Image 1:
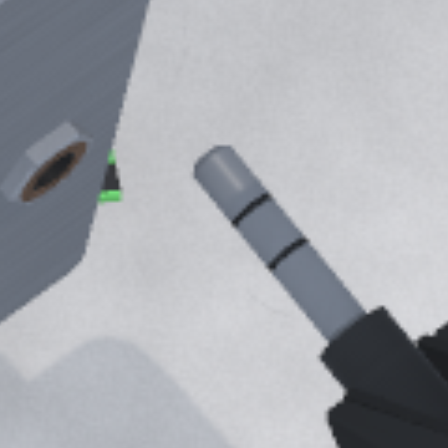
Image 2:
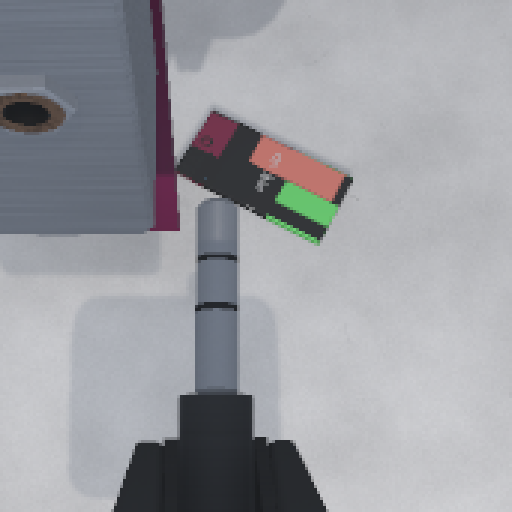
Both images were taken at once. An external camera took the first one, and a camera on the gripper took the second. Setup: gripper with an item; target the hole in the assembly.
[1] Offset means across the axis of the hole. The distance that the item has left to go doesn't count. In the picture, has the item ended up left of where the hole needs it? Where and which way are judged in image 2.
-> No
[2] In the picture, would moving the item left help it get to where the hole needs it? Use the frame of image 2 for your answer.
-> Yes
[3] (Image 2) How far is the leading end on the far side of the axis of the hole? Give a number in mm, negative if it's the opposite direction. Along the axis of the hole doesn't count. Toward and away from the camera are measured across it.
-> 18.7
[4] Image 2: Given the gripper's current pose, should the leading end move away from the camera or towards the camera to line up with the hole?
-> towards
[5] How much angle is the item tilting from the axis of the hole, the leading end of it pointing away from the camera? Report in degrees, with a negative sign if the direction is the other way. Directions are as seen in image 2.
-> -5
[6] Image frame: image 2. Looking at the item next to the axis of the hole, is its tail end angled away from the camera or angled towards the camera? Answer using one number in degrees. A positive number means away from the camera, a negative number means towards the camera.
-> 5
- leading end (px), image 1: [207, 155]
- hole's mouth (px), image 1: [53, 171]
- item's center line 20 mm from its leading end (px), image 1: [303, 273]
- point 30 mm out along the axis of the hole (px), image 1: [209, 345]
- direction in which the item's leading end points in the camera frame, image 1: [-0.60, -0.77, 0.22]
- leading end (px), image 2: [217, 201]
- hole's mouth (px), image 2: [26, 113]
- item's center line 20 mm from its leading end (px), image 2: [216, 330]
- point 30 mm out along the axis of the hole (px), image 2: [8, 328]
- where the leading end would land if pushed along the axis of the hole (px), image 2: [216, 179]
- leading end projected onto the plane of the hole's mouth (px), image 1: [188, 134]
